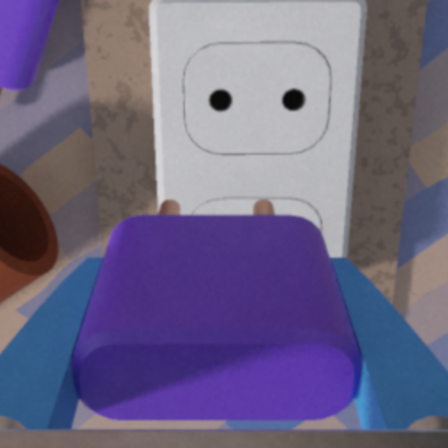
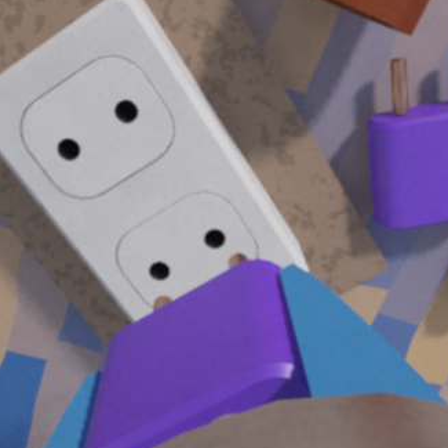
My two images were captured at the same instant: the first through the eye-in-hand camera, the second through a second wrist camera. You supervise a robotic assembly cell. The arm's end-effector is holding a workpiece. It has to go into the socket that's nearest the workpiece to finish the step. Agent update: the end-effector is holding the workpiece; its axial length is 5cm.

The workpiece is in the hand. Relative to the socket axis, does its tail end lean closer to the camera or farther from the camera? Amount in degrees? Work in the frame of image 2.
0°
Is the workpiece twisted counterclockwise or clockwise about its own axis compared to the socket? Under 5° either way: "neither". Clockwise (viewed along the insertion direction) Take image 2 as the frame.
neither
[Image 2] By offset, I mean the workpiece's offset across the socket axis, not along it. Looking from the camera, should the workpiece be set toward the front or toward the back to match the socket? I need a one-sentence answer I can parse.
It should be set toward the back.
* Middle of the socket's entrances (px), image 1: (257, 100)
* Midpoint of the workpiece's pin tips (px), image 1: (216, 207)
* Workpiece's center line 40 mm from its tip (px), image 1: (216, 335)
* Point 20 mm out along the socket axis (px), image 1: (262, 126)
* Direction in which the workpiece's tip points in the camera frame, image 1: [0.00, -0.37, 0.93]
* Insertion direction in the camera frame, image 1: [0.00, -0.37, 0.93]
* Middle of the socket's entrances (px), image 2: (186, 255)
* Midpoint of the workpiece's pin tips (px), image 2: (200, 282)
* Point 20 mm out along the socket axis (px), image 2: (185, 289)
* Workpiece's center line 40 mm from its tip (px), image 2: (201, 407)
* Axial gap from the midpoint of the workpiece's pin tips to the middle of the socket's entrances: 41.6 mm
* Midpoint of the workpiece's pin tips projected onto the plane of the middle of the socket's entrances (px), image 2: (199, 210)
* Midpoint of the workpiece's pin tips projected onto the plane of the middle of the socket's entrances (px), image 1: (216, 134)
